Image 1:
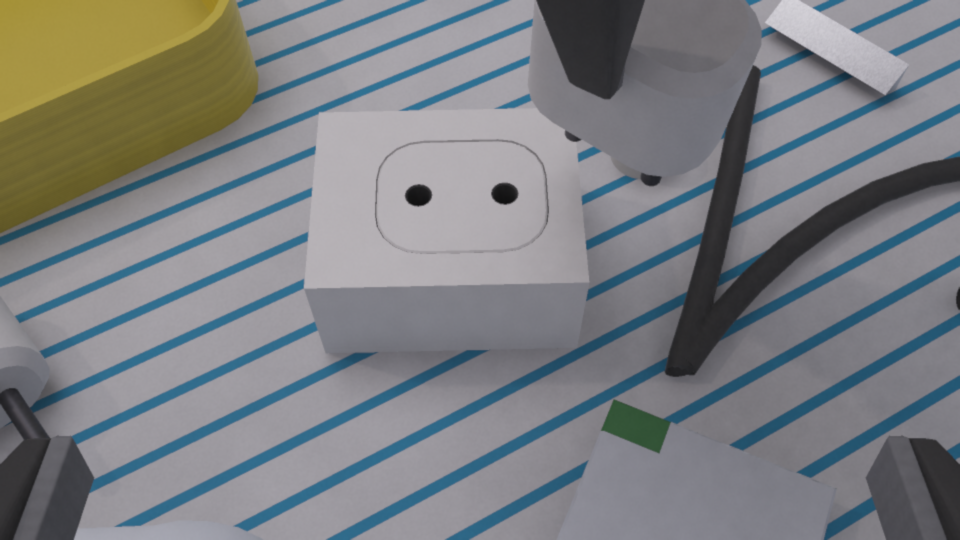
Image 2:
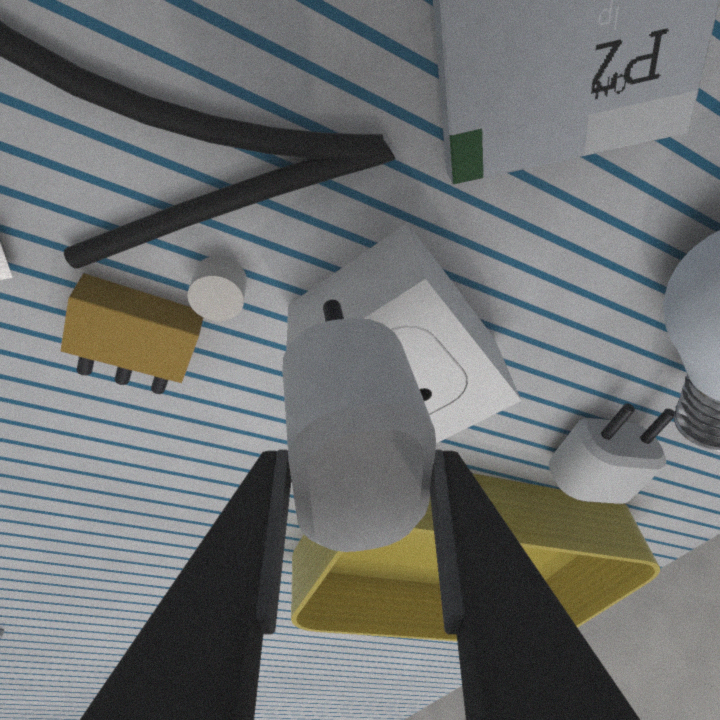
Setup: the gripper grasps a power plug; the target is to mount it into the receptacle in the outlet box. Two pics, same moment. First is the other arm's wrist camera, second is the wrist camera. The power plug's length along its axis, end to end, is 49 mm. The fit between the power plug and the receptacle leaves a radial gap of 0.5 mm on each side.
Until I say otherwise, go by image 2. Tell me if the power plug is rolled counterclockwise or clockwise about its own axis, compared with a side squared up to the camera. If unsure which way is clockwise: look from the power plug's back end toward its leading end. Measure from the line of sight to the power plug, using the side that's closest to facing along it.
Clockwise
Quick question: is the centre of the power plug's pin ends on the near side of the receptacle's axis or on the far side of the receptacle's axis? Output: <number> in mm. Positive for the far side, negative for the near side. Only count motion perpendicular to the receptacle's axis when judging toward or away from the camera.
-27
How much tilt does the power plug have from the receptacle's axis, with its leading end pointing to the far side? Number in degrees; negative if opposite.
3
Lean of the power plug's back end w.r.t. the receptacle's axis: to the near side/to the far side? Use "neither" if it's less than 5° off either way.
neither
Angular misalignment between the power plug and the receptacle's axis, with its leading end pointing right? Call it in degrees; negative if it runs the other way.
-5
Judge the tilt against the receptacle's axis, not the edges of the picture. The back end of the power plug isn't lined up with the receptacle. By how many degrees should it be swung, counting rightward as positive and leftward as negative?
-5°
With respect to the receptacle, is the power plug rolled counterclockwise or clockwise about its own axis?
Clockwise
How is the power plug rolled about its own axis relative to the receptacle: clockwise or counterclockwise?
Clockwise
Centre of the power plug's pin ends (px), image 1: (612, 156)
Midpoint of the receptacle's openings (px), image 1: (461, 194)
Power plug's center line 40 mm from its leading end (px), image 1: (641, 35)
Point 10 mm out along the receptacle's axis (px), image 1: (460, 166)
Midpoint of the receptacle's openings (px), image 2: (405, 378)
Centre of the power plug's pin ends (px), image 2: (333, 338)
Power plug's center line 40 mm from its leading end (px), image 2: (359, 459)
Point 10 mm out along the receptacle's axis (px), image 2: (411, 402)
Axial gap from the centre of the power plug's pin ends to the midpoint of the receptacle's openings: 9 mm
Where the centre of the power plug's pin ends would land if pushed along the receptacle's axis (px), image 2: (331, 316)
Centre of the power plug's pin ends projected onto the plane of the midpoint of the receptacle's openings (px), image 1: (607, 182)
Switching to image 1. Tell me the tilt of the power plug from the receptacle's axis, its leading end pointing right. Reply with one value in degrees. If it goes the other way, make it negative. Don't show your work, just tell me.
-1
